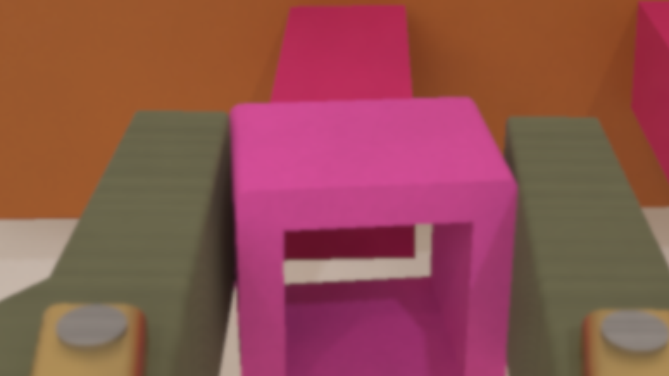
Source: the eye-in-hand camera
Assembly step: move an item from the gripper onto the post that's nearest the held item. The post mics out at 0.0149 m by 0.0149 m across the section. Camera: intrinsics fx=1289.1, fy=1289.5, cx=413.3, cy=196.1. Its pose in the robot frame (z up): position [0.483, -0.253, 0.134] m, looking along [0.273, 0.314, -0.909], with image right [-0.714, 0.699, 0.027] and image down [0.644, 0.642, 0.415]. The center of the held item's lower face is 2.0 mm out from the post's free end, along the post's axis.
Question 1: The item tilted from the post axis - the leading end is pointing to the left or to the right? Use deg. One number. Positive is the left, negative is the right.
+7.5
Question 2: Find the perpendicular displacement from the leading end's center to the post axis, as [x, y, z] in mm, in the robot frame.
[0.3, -1.4, 0.0]
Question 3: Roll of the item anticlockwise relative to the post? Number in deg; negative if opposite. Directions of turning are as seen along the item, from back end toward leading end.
-2.0
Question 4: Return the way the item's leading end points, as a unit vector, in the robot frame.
[0.07, -0.11, -0.99]
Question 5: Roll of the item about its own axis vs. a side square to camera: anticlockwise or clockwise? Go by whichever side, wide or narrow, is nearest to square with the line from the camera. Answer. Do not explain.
clockwise
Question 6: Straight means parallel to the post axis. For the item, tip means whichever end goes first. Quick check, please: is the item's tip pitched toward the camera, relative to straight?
Yes
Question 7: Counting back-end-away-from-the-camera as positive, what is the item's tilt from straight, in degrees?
1.5 degrees
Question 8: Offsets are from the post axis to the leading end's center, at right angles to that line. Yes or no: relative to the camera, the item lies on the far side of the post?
Yes
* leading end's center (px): (353, 209)
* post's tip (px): (341, 194)
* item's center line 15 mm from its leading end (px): (371, 284)
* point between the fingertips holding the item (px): (367, 200)
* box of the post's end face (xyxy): [264, 125, 415, 261]
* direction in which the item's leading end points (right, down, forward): [-0.16, -0.44, 0.88]
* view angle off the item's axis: 27.7°
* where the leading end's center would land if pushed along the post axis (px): (353, 201)
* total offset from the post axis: 1.4 mm
